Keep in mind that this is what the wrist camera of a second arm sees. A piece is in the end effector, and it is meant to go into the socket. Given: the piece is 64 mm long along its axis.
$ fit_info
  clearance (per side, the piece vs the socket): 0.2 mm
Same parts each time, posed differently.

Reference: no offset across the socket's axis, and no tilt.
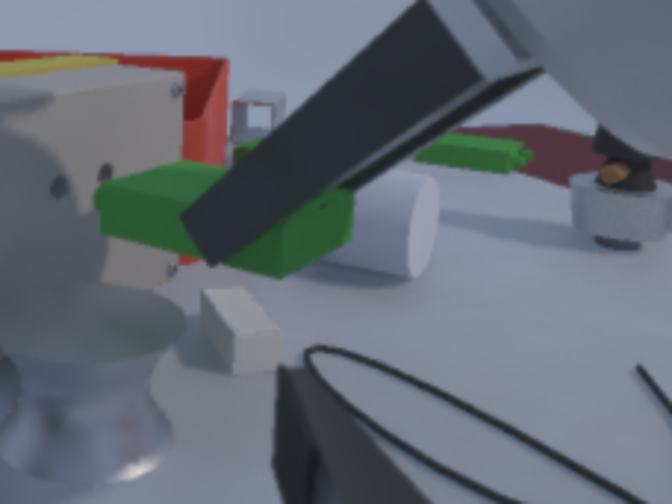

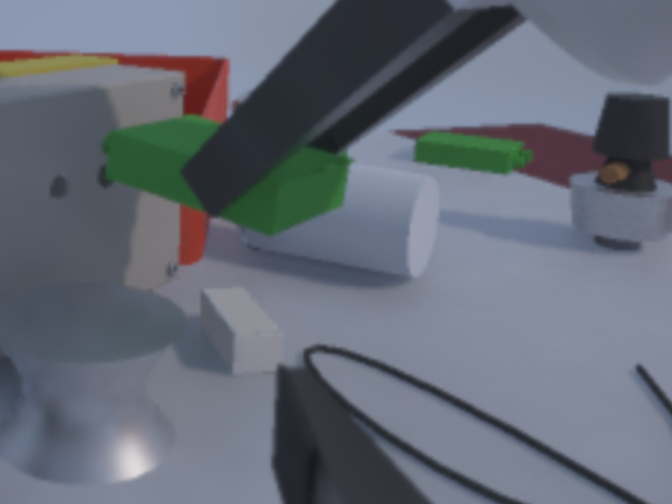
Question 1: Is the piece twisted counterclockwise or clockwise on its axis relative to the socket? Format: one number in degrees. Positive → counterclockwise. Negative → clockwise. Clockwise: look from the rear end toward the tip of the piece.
0

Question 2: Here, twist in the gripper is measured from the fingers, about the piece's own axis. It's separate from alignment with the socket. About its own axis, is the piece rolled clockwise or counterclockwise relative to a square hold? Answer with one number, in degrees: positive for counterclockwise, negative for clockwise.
0

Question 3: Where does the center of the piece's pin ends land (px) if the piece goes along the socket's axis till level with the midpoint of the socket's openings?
(114,135)

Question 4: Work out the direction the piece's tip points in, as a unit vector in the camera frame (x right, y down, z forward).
[-0.77, -0.25, 0.59]

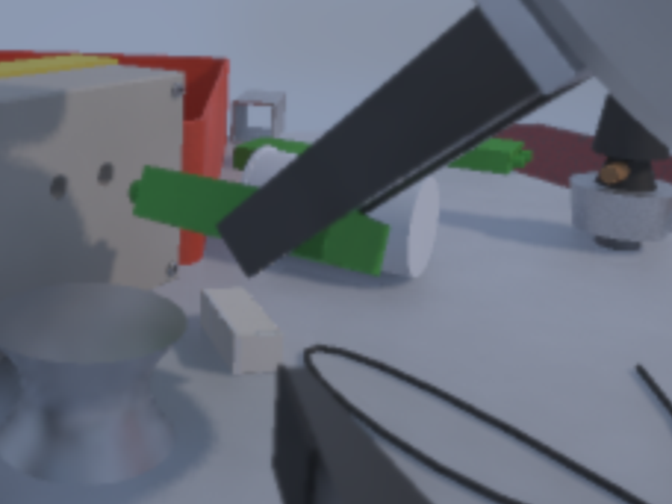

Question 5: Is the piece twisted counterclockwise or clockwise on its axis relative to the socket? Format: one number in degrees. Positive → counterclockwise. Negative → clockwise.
-21

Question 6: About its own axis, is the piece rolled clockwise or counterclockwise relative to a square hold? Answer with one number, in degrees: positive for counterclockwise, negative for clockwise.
-21

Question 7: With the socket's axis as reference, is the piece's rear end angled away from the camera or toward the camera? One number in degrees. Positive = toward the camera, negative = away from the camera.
0

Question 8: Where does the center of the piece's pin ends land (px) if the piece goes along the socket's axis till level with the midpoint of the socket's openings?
(95,184)

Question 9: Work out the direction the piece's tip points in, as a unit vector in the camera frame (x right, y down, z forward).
[-0.79, -0.15, 0.59]
